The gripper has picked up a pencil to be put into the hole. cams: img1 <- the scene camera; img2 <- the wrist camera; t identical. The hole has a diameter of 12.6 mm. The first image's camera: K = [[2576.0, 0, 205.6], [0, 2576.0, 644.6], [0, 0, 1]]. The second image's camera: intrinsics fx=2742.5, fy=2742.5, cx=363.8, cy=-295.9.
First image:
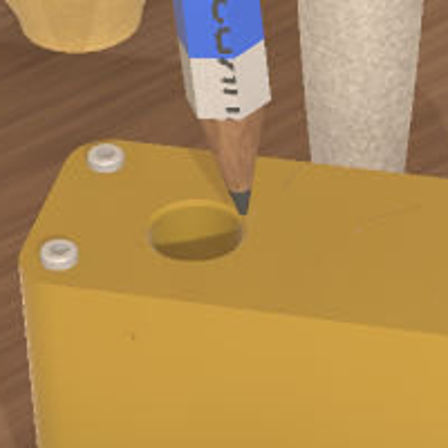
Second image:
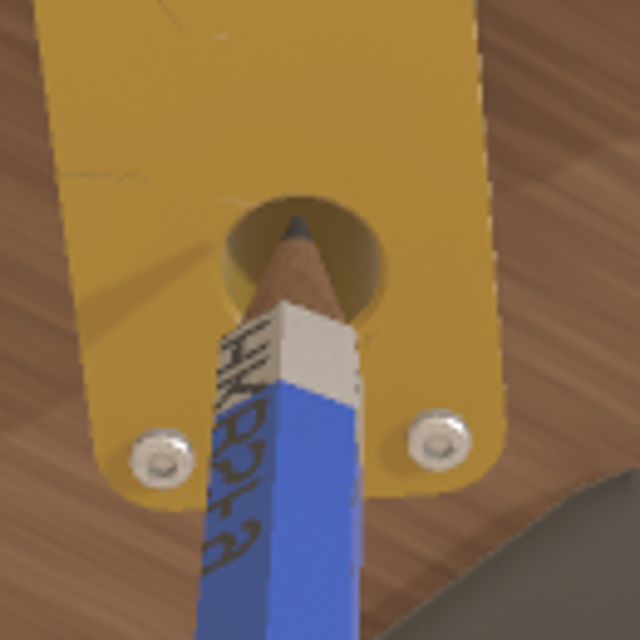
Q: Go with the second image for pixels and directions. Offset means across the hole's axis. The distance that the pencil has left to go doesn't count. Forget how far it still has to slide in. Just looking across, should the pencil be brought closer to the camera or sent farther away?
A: farther away
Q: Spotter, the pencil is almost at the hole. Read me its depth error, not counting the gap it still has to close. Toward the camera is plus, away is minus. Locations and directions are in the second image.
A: +6.7 mm
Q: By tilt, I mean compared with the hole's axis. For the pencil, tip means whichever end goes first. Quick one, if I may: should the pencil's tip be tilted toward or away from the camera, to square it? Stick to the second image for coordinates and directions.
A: Away
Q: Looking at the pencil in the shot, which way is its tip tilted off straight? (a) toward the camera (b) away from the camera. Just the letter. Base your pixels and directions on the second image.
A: a
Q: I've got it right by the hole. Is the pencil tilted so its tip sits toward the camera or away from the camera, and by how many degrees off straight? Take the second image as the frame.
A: Tip toward the camera, 5°
